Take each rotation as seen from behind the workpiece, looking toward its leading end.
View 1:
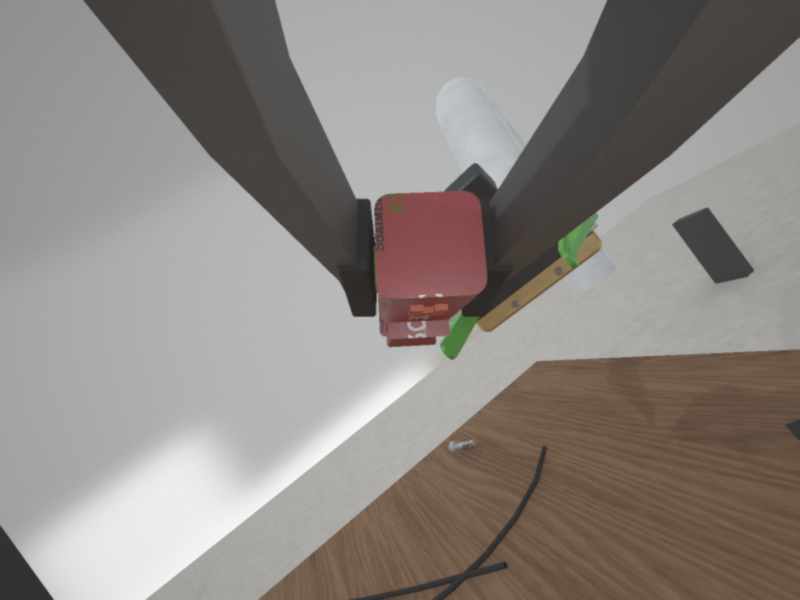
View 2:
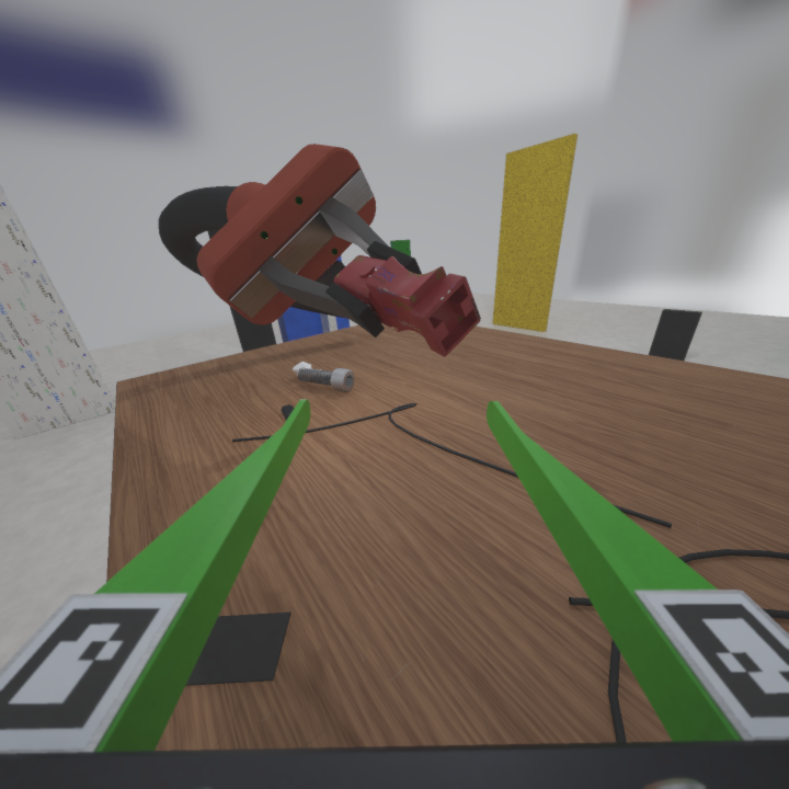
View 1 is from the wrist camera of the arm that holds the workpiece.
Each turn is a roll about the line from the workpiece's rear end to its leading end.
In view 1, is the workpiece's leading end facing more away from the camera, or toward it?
away

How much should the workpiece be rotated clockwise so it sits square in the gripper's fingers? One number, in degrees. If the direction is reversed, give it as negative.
3
